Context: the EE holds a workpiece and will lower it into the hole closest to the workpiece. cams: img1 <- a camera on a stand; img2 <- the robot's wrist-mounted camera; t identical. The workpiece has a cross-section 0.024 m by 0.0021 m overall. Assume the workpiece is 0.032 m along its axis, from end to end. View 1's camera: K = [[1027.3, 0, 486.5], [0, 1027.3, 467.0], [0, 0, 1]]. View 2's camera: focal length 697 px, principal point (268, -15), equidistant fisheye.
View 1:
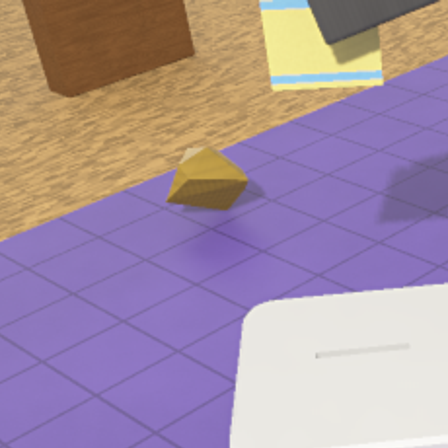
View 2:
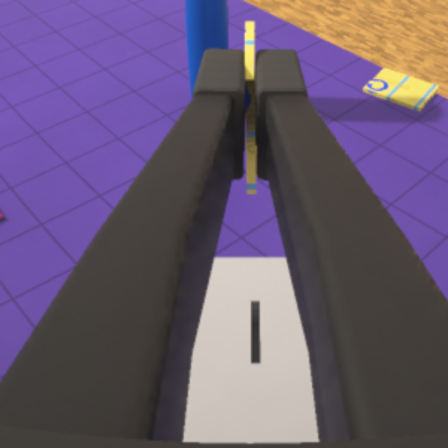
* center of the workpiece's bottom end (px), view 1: (328, 86)
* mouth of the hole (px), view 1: (362, 350)
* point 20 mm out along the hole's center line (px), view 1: (353, 283)
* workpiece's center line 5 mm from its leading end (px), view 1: (325, 63)
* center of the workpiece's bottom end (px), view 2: (251, 160)
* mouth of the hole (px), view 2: (255, 330)
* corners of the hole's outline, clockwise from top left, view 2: (250, 300), (259, 300), (260, 363), (250, 363)
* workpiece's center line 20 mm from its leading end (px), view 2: (250, 93)
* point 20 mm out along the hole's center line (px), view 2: (255, 290)
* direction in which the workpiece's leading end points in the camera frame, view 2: [0.00, 0.90, 0.44]
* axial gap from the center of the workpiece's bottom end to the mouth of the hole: 69.4 mm
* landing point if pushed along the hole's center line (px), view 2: (252, 332)
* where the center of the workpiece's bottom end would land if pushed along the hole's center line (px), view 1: (364, 352)
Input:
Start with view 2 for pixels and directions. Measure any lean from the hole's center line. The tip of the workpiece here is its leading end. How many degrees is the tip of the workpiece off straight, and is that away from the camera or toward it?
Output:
2°, away from the camera
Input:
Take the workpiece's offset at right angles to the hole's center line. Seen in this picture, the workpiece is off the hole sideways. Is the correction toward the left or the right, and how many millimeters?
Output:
Toward the right, 0.9 mm
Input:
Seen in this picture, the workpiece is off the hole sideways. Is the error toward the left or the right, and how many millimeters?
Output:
Toward the left, 0.9 mm
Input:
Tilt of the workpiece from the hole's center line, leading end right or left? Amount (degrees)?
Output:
1 degree right
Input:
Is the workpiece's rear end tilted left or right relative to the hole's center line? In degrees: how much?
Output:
1 degree left
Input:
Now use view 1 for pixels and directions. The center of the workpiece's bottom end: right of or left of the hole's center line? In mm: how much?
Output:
0.4 mm right
